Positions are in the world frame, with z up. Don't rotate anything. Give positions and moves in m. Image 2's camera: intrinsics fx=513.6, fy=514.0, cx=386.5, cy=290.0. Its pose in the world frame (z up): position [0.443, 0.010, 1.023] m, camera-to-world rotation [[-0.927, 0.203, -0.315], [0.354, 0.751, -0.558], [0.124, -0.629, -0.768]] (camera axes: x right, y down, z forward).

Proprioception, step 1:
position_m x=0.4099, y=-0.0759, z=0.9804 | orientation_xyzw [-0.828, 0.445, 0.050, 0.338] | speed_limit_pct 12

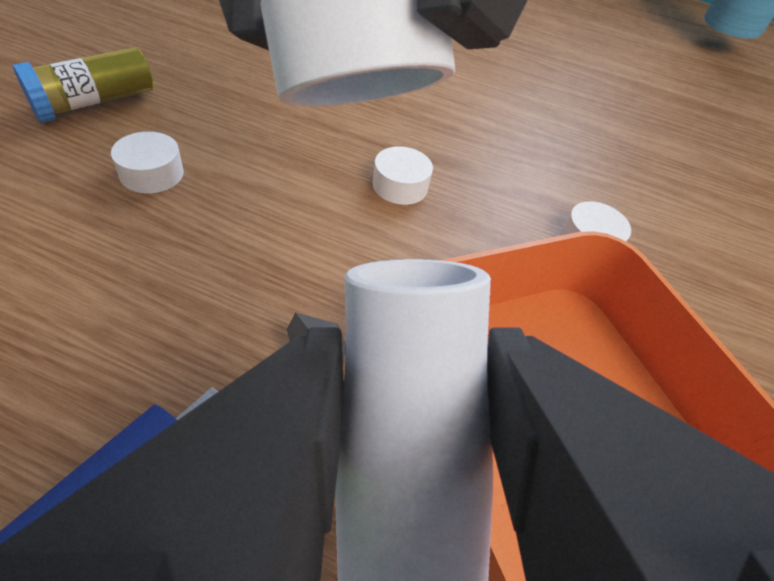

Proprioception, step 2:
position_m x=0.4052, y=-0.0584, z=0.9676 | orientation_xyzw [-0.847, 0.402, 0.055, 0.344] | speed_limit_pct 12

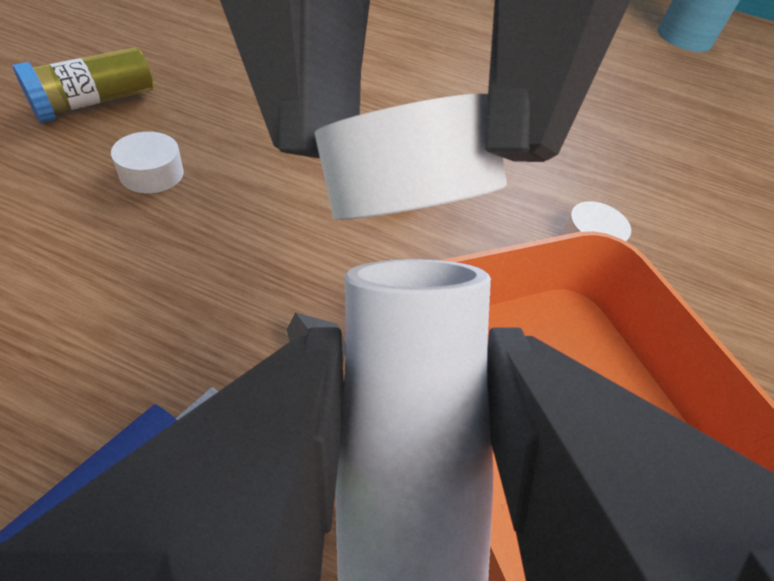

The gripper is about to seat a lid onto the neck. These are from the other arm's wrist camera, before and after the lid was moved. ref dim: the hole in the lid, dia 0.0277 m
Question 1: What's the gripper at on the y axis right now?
-0.0584
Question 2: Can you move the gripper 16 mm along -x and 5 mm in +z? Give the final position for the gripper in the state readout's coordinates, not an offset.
x=0.3892, y=-0.0584, z=0.9726
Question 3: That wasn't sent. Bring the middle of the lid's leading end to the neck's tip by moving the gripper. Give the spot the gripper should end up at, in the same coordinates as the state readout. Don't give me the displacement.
x=0.4083, y=-0.0485, z=0.9598
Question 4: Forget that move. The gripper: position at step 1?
x=0.4099, y=-0.0759, z=0.9804
